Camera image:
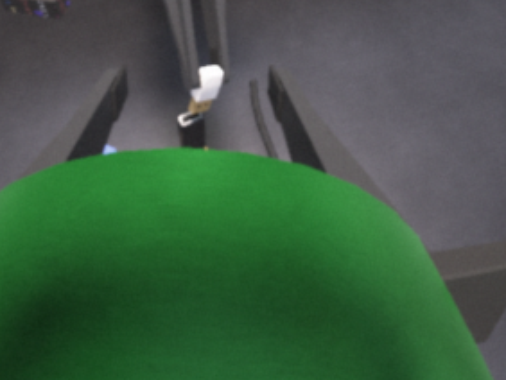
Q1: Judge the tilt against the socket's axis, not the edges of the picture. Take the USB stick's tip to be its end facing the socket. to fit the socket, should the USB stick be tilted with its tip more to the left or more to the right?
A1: right
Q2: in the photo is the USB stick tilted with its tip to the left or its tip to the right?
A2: left
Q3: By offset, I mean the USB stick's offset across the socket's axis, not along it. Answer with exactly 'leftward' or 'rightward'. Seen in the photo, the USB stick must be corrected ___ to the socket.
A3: leftward
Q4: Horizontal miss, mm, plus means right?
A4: 5.0 mm
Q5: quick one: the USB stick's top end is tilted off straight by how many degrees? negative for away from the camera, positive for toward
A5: -15°
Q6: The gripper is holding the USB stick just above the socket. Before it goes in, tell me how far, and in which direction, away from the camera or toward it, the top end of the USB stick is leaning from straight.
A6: 15 degrees, away from the camera
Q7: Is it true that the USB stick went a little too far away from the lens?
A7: No
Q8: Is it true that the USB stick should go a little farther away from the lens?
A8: Yes
